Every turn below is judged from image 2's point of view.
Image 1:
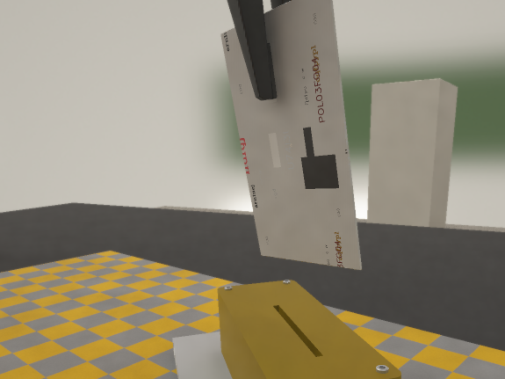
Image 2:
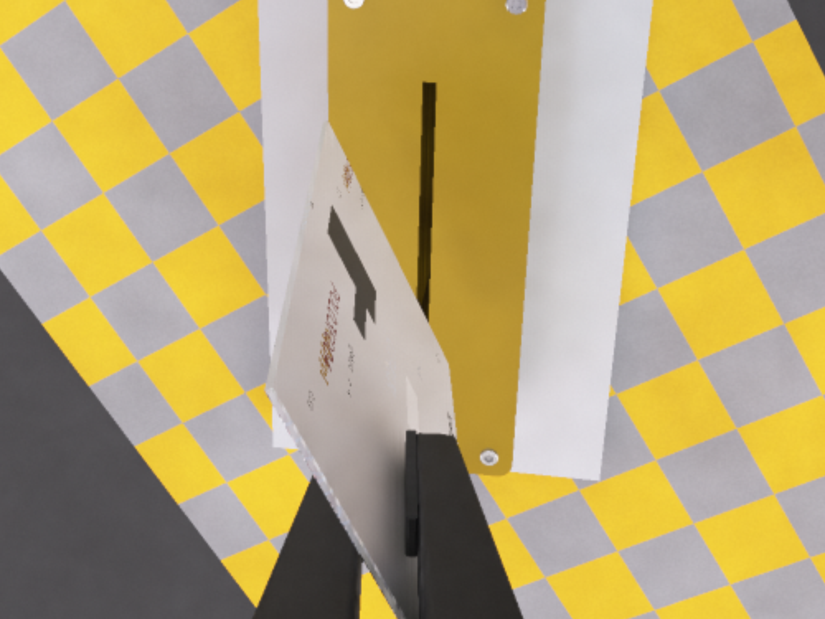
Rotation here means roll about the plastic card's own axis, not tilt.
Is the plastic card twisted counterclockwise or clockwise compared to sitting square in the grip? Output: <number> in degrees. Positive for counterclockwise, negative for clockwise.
25
